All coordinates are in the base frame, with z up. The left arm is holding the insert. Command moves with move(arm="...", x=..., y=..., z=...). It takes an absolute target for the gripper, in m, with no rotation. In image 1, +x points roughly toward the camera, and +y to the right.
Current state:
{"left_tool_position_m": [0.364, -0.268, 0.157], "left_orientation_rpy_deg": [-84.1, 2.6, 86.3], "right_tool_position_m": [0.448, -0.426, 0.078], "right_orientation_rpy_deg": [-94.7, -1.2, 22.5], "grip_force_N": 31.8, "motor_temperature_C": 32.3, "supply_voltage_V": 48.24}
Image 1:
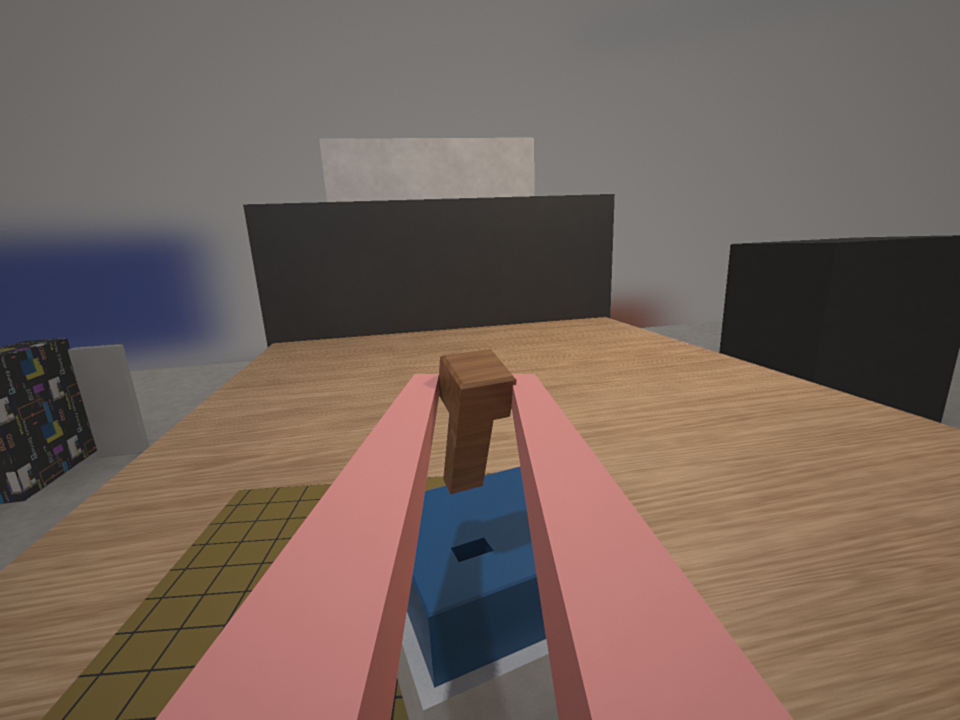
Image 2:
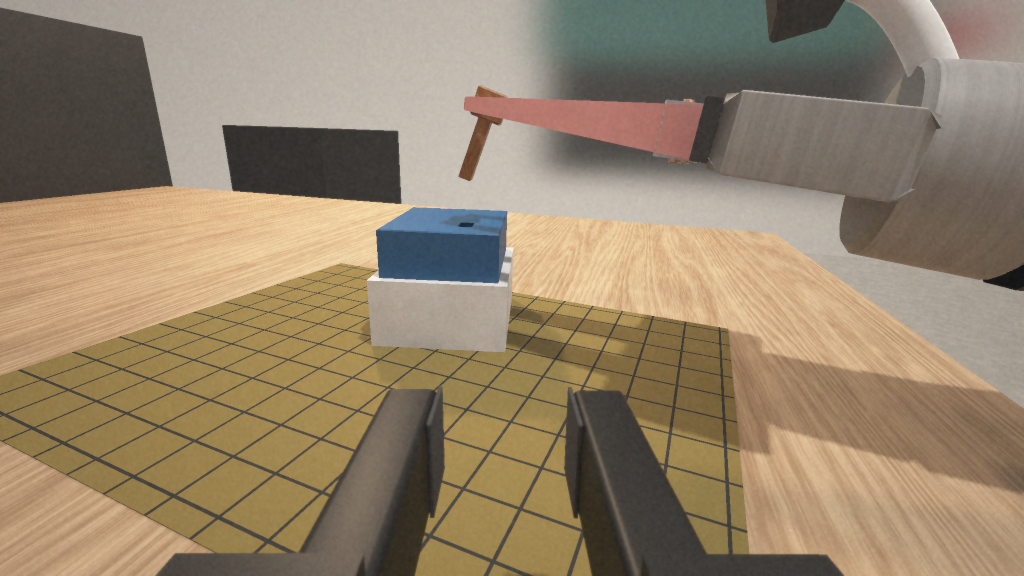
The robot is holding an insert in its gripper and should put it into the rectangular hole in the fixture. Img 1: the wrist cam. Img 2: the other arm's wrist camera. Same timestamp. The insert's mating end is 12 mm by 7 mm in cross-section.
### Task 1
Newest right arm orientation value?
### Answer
[-94.7, -1.2, 22.5]

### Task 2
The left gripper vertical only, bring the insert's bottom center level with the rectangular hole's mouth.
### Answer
move(arm="left", x=0.364, y=-0.268, z=0.130)
